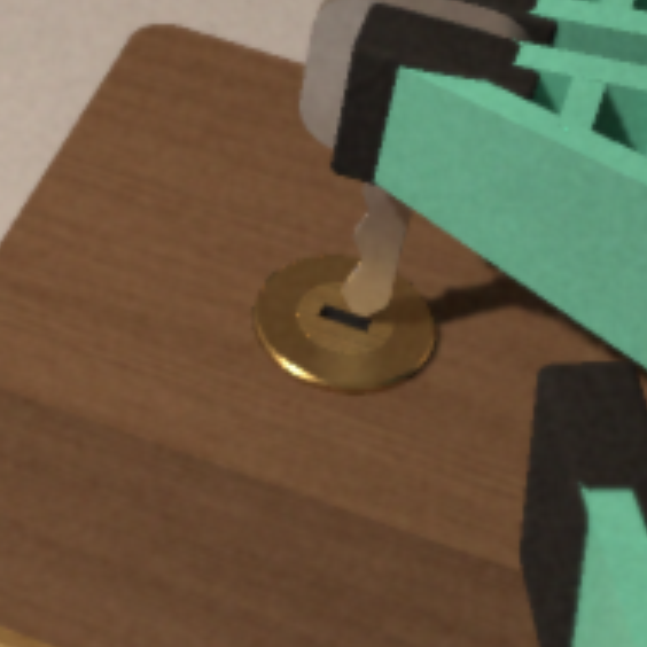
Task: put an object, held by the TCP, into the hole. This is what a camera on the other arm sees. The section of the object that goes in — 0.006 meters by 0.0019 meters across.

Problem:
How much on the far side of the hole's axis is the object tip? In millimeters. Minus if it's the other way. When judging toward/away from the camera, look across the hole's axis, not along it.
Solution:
0.0

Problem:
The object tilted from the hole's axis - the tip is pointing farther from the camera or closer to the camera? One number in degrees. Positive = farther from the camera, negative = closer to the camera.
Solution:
7

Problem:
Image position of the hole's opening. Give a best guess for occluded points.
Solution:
(345, 317)

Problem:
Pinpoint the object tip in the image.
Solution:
(361, 308)

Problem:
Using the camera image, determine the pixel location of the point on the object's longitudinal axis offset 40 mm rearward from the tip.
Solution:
(415, 74)

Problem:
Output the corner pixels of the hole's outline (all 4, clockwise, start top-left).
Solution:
(323, 303), (372, 320), (367, 332), (317, 315)

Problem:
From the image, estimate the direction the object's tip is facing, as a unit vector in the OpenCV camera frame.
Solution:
[0.01, 0.49, 0.87]

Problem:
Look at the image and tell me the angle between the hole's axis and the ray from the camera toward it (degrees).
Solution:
44°

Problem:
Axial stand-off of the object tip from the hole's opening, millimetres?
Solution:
2.2 mm

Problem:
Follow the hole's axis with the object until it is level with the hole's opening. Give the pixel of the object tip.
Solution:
(357, 321)

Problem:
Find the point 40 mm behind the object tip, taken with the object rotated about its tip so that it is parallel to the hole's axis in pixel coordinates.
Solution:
(432, 44)
